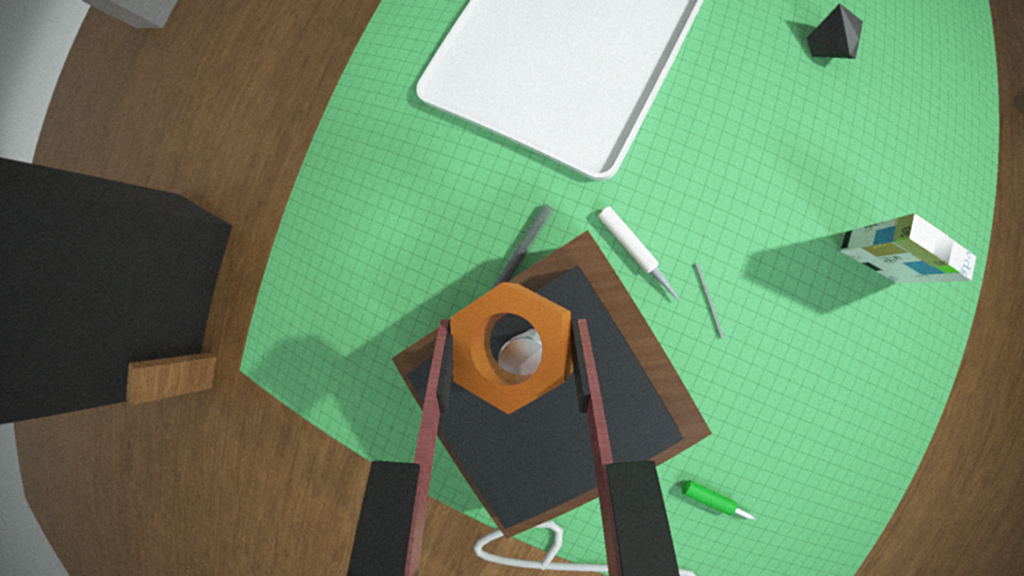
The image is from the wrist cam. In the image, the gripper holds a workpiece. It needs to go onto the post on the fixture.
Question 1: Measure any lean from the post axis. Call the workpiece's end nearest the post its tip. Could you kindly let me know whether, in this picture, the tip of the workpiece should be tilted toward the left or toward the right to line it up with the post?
The tip should be tilted toward the left.

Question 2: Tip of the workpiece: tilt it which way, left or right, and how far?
3° to the left

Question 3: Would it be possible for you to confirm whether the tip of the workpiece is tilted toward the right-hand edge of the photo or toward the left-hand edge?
It is tilted toward the right-hand edge.

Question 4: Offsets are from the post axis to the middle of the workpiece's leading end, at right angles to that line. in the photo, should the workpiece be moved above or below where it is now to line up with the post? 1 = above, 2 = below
2

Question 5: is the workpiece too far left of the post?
no
